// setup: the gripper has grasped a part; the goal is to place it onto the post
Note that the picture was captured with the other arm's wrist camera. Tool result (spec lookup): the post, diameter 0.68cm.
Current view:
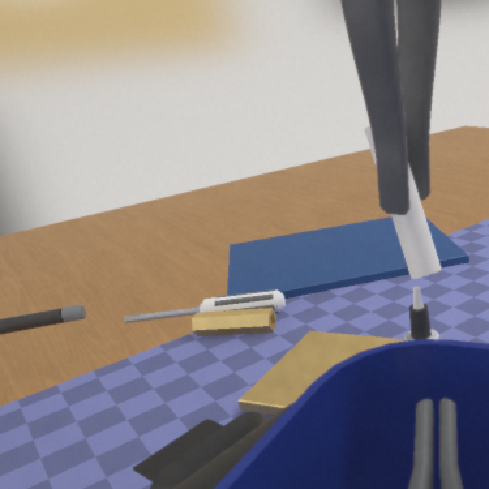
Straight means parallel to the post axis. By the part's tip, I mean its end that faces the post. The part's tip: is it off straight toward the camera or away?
Toward, by 17°.
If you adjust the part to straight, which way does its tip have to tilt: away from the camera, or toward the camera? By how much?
Away from the camera, 17 degrees
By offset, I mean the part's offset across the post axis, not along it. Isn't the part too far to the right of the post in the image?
Yes
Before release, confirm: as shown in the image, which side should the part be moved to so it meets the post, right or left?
Left
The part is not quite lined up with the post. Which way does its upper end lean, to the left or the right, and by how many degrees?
To the left, 12°
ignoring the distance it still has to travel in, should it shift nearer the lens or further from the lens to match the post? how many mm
nearer the lens, 5 mm
